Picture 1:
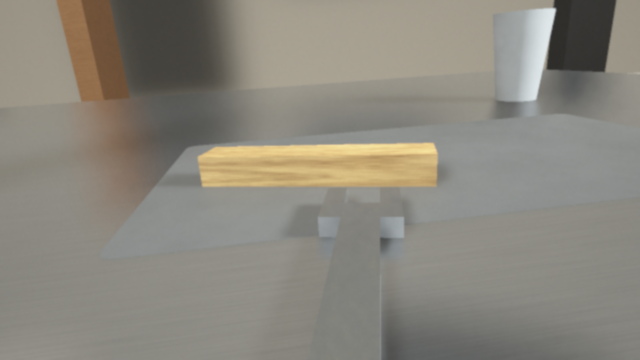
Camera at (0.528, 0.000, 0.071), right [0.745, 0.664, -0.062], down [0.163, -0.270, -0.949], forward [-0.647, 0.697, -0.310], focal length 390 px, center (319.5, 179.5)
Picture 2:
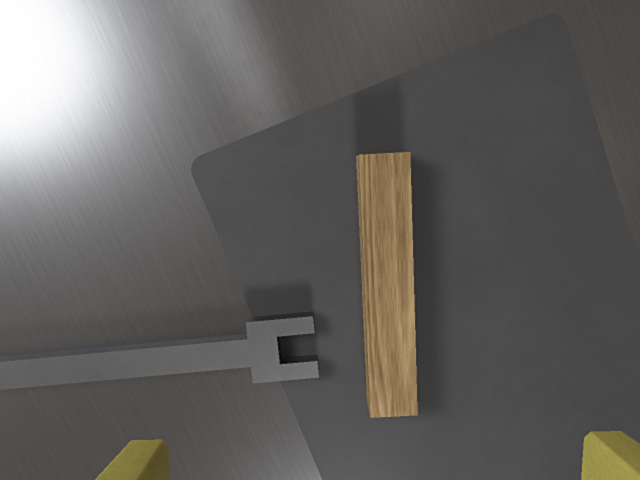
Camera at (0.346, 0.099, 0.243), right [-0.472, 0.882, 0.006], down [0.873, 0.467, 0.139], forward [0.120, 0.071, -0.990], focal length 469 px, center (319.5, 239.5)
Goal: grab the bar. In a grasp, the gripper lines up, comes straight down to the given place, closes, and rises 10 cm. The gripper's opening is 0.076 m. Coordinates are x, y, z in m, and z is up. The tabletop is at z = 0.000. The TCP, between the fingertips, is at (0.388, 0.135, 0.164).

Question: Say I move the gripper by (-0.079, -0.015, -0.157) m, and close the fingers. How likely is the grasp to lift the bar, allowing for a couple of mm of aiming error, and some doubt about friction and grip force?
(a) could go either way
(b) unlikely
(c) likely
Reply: b

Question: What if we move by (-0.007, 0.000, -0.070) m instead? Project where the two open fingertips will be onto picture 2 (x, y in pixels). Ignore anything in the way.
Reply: (244, 324) and (474, 320)
